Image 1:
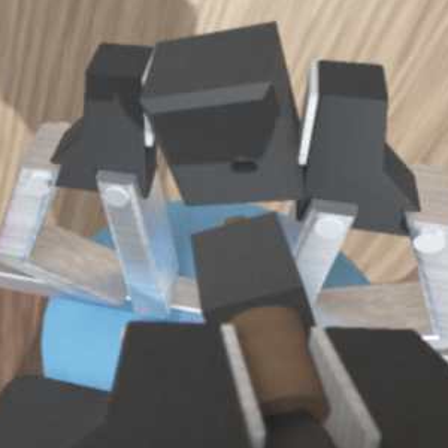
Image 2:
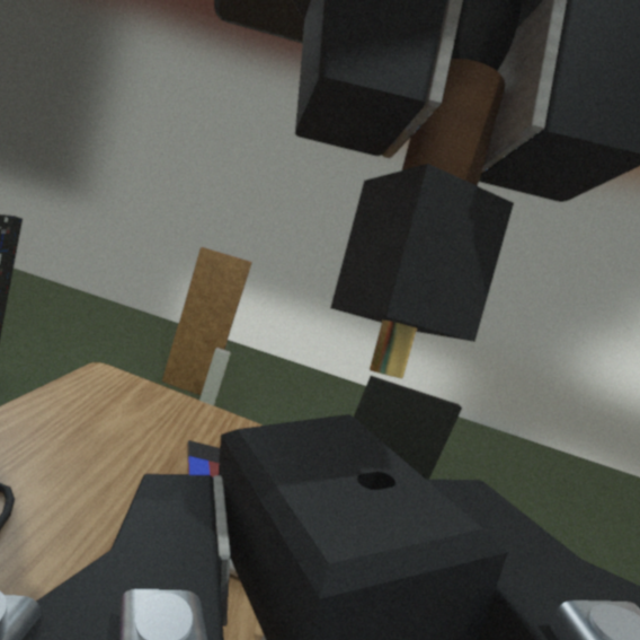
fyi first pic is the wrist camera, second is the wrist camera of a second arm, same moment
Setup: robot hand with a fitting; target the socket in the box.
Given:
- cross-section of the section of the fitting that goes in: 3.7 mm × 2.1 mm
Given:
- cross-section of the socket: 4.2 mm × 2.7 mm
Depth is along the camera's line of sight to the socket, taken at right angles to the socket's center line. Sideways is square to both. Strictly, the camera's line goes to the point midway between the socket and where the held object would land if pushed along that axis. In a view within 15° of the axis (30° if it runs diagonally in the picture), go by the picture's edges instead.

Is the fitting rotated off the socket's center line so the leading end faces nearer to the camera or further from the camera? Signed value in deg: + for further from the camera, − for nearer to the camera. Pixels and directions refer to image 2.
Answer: -20.7

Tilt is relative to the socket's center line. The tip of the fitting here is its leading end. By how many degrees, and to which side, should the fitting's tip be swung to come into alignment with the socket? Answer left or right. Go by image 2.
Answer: 3.8 degrees, right

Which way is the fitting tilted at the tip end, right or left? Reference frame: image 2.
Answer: Left

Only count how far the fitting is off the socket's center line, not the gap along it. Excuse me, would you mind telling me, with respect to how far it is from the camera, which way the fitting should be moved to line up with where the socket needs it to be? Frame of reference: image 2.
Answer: Nearer the camera

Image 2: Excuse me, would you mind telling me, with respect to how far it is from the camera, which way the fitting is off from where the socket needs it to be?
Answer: Too far from the camera

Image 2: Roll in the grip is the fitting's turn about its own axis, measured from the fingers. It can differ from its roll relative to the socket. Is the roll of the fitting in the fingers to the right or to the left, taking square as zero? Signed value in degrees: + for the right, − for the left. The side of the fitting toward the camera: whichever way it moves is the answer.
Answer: 21.7

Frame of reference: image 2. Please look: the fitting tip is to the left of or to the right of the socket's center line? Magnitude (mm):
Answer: Left, 1.0 mm

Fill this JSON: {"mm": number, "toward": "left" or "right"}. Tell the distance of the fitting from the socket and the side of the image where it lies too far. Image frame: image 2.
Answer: {"mm": 1.0, "toward": "left"}

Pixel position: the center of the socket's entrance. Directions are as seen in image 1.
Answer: (243, 167)

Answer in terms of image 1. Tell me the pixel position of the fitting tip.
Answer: (234, 222)

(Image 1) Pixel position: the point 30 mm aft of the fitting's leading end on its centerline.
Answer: (285, 418)

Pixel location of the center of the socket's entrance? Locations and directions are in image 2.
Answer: (376, 480)

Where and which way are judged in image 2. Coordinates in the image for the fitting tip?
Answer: (385, 374)

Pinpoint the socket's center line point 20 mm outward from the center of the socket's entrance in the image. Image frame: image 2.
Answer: (412, 300)

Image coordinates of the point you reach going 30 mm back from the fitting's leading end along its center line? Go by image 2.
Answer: (466, 78)

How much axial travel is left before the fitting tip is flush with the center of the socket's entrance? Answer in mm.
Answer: 11.8 mm

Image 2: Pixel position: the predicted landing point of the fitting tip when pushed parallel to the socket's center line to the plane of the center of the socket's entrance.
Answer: (367, 472)

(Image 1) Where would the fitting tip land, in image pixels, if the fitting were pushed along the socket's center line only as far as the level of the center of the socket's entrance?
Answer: (241, 160)

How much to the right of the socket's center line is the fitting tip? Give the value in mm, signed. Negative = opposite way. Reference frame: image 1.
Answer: -0.5
